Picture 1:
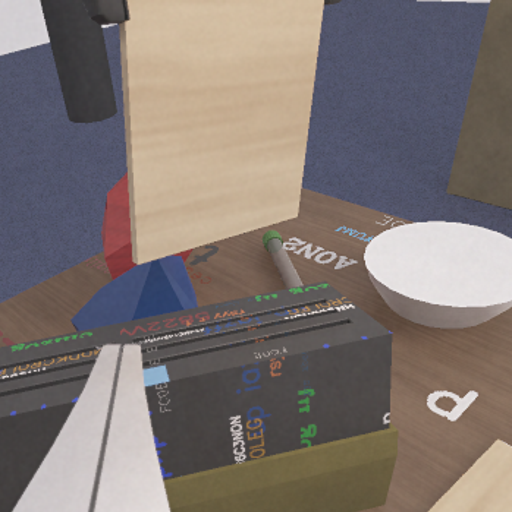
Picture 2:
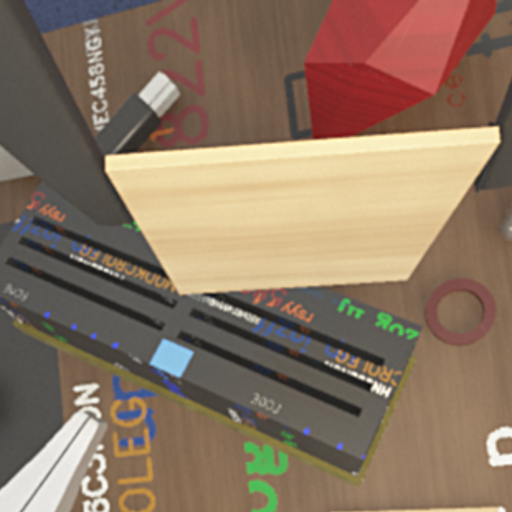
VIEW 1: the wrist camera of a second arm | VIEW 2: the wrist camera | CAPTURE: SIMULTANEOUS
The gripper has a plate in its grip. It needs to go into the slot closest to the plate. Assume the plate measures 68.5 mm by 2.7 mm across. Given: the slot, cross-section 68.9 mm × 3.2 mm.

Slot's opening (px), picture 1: (231, 319)
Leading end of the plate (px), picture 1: (223, 237)
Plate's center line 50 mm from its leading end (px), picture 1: (231, 62)
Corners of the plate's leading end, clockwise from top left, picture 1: (133, 262), (291, 215), (297, 217), (138, 265)
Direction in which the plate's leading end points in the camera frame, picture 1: [0.00, 0.84, 0.55]
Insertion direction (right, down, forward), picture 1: [0.15, 0.88, 0.45]
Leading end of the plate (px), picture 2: (291, 282)
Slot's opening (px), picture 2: (289, 324)
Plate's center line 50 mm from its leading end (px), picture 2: (295, 217)
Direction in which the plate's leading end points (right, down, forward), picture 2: [0.05, 0.11, 0.99]
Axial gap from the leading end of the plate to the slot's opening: 2.83 cm
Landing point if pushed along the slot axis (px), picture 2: (296, 319)
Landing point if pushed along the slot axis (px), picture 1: (232, 316)
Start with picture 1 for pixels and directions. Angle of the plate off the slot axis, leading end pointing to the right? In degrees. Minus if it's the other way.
-8.9
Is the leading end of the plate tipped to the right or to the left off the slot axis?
Left
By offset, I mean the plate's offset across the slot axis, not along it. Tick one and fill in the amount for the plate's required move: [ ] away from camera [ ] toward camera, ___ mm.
Toward camera, 2.6 mm
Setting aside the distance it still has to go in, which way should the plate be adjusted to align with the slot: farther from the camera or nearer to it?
Nearer
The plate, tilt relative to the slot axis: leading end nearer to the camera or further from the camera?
Further
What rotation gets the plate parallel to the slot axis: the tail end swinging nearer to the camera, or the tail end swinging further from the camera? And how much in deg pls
Further, 5.9°
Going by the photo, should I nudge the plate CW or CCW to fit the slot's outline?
Nudge it 28.3° CW.
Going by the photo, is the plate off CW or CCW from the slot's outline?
It's off 28.3° CCW.
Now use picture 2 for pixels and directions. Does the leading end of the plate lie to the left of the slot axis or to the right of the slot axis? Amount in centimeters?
Right, 0.23 cm
